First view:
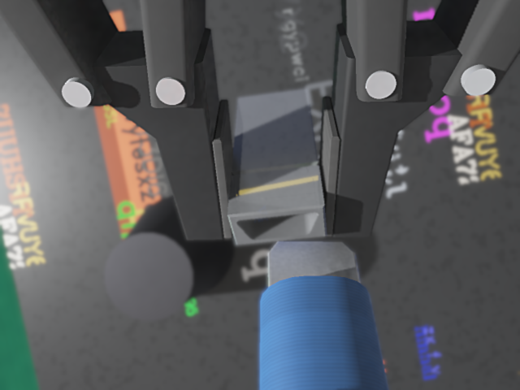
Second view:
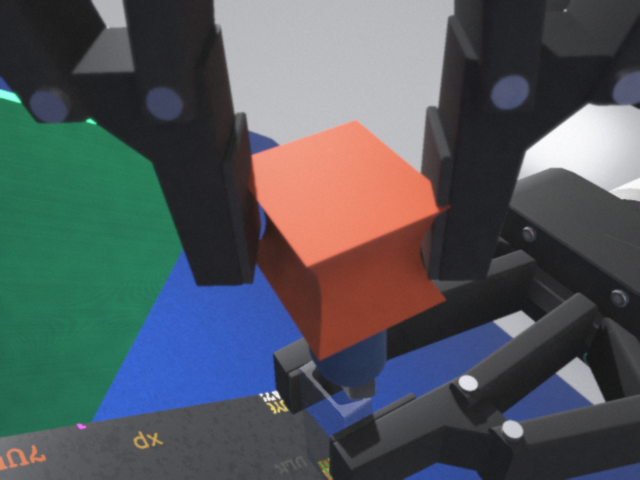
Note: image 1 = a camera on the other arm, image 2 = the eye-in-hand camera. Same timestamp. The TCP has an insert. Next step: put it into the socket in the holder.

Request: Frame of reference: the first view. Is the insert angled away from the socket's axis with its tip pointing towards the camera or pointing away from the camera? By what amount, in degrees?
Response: 2° towards
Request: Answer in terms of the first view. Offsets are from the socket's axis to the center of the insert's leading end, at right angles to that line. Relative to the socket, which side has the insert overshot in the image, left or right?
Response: Right
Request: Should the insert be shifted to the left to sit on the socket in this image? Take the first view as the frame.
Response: Yes
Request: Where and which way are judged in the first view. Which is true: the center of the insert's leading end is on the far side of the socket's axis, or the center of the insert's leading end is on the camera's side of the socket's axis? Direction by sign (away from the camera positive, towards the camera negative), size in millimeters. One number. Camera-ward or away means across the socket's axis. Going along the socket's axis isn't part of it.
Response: -0.7
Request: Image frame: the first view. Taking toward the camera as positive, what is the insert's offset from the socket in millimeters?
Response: 0.7 mm
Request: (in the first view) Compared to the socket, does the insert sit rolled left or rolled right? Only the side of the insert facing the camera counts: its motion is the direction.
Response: right
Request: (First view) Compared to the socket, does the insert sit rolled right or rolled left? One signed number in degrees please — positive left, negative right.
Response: -9
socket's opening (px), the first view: (278, 227)
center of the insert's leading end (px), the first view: (309, 249)
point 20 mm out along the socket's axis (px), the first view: (281, 316)
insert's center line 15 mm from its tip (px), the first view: (316, 323)
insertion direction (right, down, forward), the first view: [0.01, -0.67, 0.74]
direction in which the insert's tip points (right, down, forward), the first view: [0.00, -0.70, 0.72]
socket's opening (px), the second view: (334, 383)
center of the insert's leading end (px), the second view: (349, 381)
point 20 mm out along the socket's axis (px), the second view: (332, 330)
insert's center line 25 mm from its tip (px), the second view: (344, 310)
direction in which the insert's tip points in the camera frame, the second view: [0.07, 0.74, 0.66]
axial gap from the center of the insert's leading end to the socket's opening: 6.7 mm
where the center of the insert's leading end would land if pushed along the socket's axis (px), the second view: (349, 398)
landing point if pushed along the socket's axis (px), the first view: (306, 223)
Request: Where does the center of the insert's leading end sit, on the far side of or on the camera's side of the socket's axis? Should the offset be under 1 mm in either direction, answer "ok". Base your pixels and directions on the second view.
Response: camera's side
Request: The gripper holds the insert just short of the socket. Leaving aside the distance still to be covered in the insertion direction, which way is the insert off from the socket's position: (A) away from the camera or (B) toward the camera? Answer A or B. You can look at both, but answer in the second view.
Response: B
